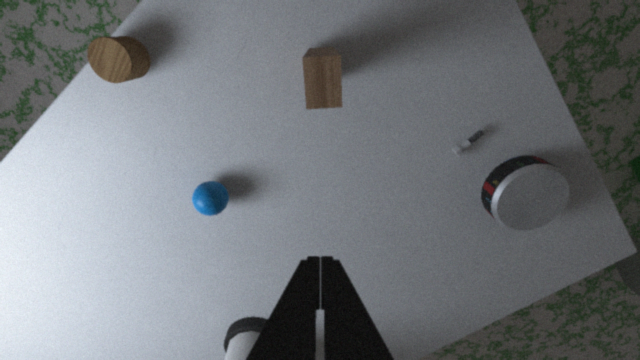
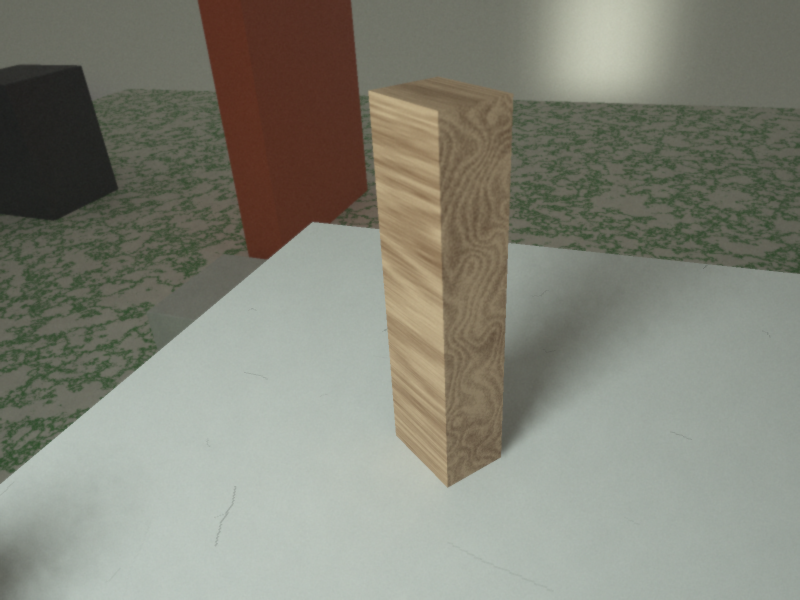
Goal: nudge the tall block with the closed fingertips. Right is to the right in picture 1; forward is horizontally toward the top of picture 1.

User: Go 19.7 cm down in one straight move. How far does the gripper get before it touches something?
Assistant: All the way
